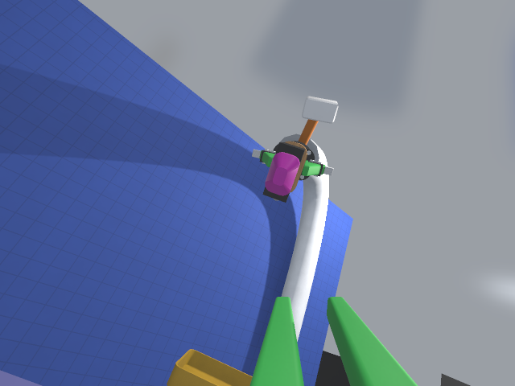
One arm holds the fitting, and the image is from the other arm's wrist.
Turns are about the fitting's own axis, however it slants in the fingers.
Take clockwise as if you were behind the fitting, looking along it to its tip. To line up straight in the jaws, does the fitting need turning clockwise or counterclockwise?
Clockwise
